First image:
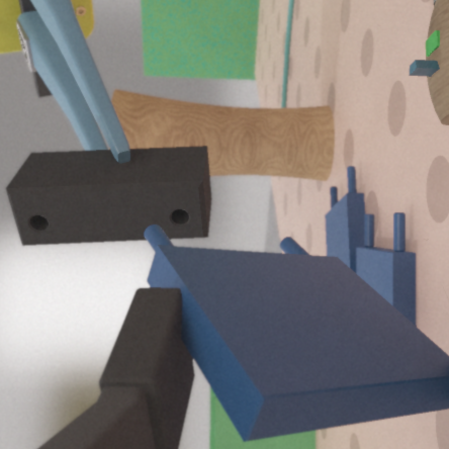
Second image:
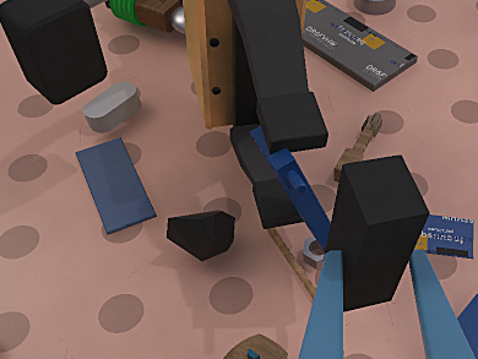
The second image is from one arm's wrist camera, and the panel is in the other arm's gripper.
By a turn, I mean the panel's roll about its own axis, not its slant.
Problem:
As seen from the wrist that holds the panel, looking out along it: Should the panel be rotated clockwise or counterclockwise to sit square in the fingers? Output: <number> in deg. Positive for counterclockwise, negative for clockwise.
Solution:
+24

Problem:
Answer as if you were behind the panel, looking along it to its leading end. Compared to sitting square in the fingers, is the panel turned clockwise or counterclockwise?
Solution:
clockwise

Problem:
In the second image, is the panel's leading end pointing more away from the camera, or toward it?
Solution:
toward
